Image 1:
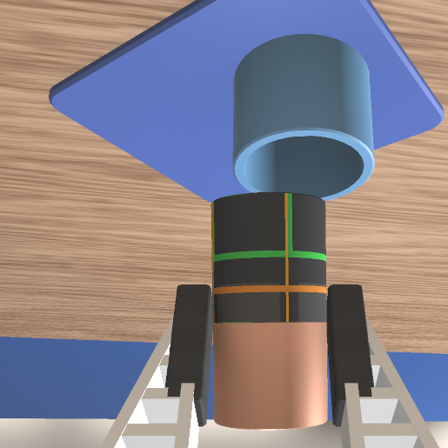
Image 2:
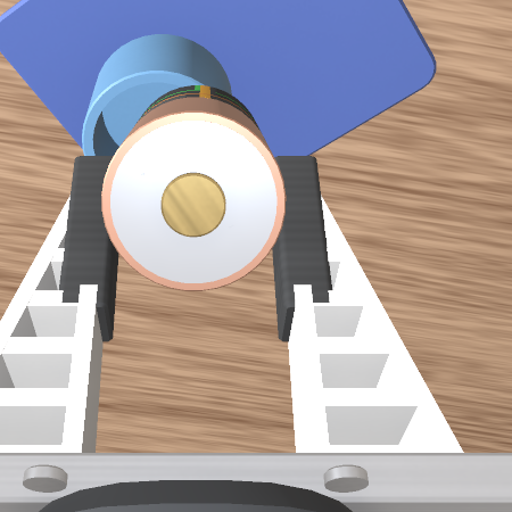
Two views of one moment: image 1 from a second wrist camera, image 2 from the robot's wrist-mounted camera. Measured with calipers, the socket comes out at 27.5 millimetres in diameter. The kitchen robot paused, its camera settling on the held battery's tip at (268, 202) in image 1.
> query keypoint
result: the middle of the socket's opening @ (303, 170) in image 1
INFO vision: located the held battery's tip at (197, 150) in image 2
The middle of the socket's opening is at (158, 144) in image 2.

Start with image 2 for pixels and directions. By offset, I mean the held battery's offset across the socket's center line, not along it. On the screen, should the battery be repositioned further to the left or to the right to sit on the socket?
It should be repositioned further to the left.
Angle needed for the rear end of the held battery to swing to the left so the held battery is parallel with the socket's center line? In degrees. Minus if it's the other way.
-1
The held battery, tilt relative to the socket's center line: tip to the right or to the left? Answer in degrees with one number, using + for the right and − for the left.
1
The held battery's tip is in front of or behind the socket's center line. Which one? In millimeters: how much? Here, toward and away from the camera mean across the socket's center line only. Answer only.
In front, 3 mm
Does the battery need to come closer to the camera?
No.
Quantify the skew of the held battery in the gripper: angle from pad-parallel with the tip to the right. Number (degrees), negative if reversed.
1
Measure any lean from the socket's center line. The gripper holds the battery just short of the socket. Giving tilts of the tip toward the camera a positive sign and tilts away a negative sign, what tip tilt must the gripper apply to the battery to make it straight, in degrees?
+17°
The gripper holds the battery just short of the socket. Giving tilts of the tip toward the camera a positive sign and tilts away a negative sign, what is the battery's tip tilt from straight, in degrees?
-17°
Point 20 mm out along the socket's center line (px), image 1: (305, 251)
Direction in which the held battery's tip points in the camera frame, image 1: [-0.01, -1.00, -0.02]
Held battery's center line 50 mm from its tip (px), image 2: (193, 204)
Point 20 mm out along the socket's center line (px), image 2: (154, 190)
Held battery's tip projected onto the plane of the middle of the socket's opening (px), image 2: (197, 136)
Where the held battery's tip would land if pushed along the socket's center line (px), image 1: (268, 175)
